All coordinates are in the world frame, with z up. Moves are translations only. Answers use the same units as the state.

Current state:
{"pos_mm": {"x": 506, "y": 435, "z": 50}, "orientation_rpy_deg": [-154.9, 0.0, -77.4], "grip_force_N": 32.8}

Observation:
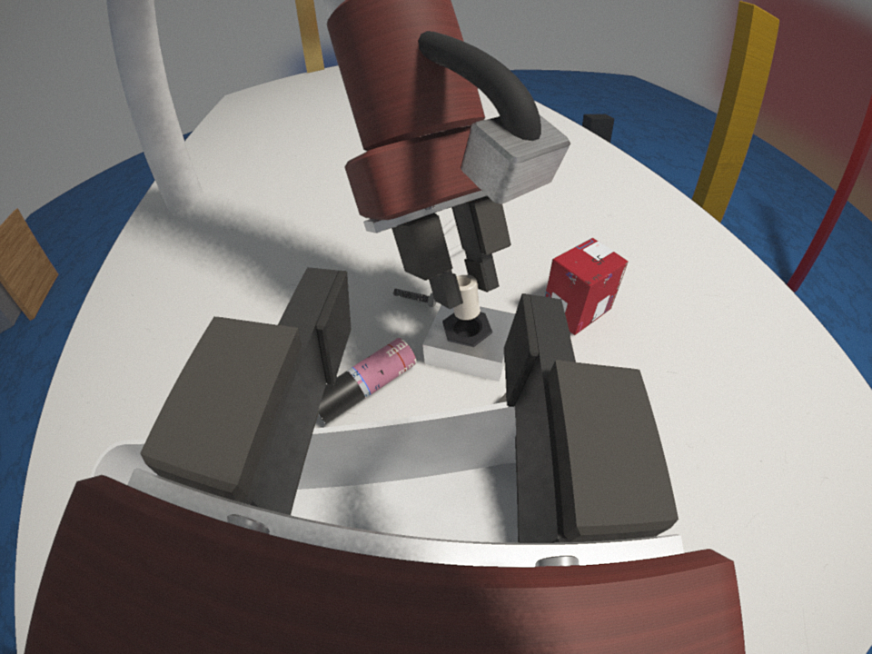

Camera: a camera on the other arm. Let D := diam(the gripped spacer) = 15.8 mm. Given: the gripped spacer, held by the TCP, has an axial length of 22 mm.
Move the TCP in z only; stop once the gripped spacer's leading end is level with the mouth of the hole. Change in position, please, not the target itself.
{"x": 0, "y": 0, "z": -13}

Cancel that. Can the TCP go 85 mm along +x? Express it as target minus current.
{"x": 85, "y": 0, "z": 0}
